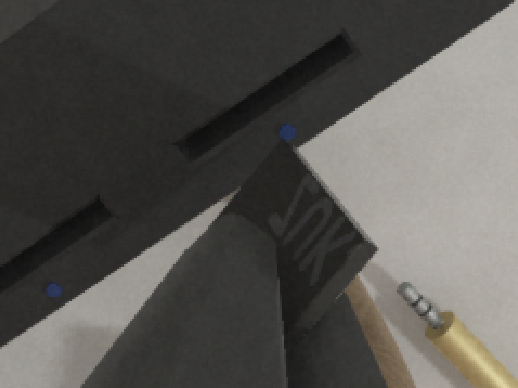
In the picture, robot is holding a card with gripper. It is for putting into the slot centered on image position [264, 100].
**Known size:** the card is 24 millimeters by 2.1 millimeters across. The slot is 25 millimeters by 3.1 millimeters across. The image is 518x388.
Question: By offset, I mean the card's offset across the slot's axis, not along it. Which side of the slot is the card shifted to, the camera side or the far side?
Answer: The far side, 12.2 mm.

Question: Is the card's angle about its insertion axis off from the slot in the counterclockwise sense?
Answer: Yes.

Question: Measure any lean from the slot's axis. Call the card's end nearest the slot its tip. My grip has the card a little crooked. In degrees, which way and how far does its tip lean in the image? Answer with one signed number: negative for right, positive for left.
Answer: 8°

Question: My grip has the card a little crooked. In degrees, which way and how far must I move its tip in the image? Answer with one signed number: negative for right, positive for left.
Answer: -8°

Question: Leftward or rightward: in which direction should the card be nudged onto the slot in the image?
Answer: Rightward
